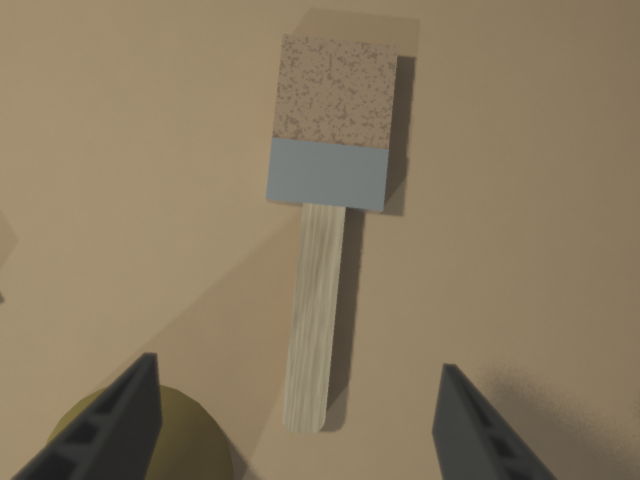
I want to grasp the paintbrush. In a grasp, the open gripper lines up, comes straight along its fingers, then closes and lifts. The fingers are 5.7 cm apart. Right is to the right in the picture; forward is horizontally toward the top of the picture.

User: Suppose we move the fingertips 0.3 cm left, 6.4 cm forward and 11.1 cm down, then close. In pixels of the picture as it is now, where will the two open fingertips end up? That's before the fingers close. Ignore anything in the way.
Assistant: [227, 173] and [362, 179]

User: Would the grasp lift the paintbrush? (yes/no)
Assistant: no
